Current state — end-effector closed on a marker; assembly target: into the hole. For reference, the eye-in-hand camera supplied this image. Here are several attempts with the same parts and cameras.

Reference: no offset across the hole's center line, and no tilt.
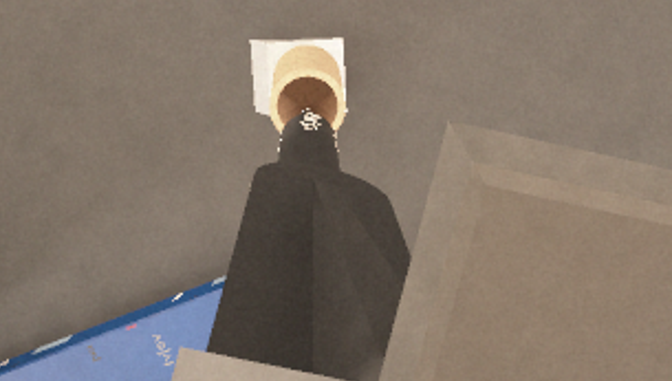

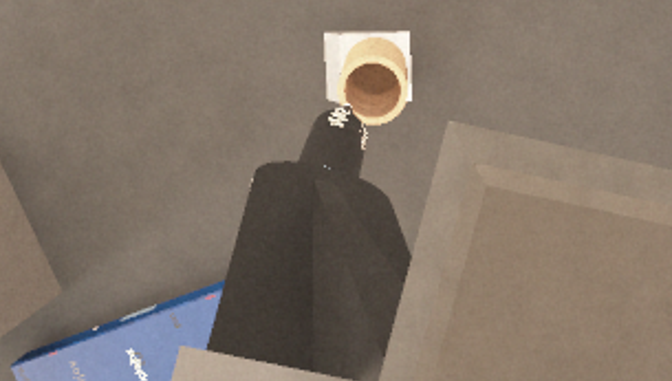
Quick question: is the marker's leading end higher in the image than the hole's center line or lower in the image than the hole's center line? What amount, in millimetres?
1.4 mm higher
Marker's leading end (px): [347, 105]
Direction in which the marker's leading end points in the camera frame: [0.11, -0.20, 0.97]
